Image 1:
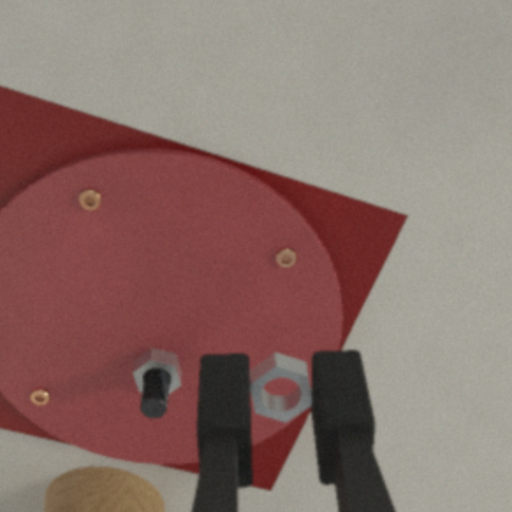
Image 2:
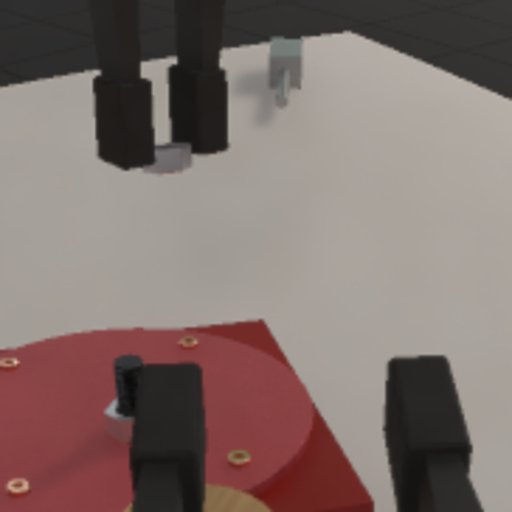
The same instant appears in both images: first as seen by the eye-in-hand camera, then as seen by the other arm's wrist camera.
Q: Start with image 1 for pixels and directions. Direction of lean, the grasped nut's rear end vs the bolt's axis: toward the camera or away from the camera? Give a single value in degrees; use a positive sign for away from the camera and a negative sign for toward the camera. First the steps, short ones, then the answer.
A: If it were straight, the grasped nut would be seen about 37° from end-on
It's seen about 31° from end-on
Its rear end leans 37 - 31 = 6° toward the camera, so its leading end points away from the camera
=> -6

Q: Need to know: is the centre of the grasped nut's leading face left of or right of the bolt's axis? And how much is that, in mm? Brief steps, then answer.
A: Leading end at (280, 379), bolt at (153, 409)
Gap along the axis ≈ 27.4 mm
Pushed straight on, it lands at (273, 295)
Its miss has a component of 115.9 px right
Scale that way ≈ 4.87 px/mm
Offset = 115.9 / 4.87 = 23.8 mm
=> Right, 23.8 mm

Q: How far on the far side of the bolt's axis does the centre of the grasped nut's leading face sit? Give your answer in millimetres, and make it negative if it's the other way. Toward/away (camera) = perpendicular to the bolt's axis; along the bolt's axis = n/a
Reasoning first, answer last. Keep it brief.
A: Image 1: leading end at (280, 379), bolt at (153, 409)
Image 2: leading end at (167, 169), bolt at (128, 360)
Let g be the gap along the axis, d the offset away from image 1's camera, and s the offset to the right in image 1
s ≈ 23.8 mm
In image 1 it looks -7.4 mm out along the axis: 0.64 g + 0.77 d - 0.08 s = -7.4
In image 2 it looks 40.6 mm out along the axis: 0.9 g - 0.41 d + 0.16 s = 40.6
Solving: g = 27.3 mm, d = -29.8 mm
=> -29.8
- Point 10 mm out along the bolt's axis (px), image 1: (149, 439)
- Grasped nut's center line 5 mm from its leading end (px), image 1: (281, 394)
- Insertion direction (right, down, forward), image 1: [-0.03, -0.59, 0.81]
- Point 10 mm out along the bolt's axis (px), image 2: (124, 313)
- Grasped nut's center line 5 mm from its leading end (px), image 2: (165, 147)
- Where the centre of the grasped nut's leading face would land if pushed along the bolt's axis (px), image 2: (173, 286)
